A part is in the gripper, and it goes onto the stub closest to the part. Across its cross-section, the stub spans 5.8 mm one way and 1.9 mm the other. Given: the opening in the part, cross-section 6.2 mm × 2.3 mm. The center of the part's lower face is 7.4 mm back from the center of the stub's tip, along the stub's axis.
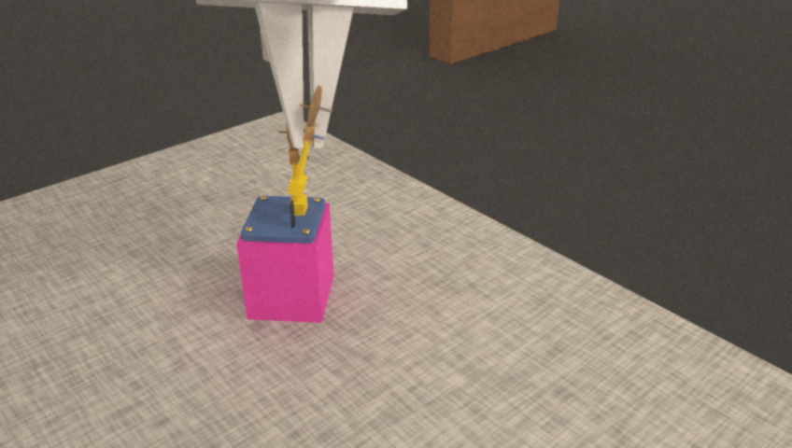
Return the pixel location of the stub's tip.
(291, 202)
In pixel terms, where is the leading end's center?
(296, 190)
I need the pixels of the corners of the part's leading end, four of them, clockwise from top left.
(290, 184), (305, 187), (301, 197), (287, 193)
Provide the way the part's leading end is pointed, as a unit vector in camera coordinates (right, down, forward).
[-0.25, 0.83, 0.49]
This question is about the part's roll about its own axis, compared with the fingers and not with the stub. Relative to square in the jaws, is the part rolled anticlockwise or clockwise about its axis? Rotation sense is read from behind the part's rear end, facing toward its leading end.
clockwise
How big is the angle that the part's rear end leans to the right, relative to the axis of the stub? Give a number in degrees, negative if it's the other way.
15
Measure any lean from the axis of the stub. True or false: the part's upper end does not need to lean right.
true
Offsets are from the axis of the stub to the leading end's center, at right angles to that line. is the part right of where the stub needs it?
yes
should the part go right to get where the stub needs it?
no
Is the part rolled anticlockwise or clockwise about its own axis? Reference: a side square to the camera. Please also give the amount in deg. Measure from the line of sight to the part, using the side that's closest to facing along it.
3 degrees clockwise
